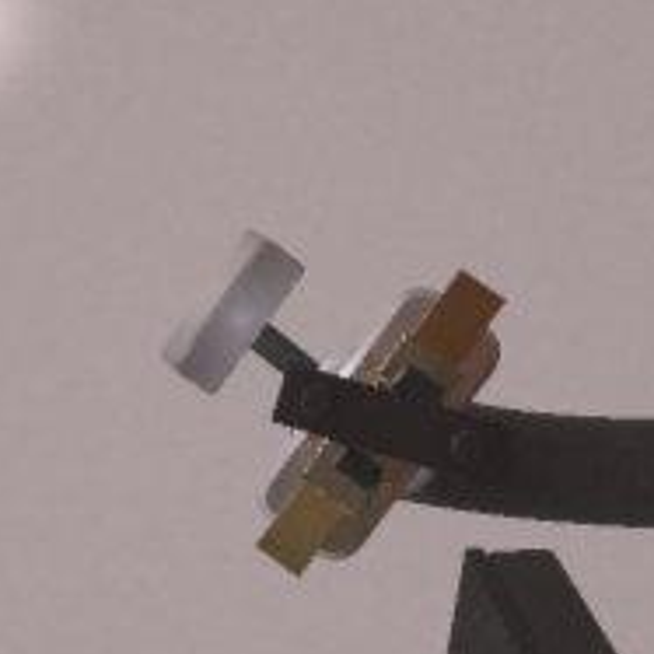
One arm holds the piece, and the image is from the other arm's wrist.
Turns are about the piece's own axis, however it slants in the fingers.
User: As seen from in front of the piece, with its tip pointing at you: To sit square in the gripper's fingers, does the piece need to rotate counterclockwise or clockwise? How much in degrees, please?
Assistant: clockwise, 19.2 degrees
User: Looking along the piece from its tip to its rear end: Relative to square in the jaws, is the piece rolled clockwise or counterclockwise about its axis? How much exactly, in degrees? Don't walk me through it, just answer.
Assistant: counterclockwise, 19.2 degrees
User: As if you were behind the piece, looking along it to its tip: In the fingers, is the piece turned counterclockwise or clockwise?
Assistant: clockwise
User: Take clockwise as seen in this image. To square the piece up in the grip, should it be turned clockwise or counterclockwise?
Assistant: clockwise
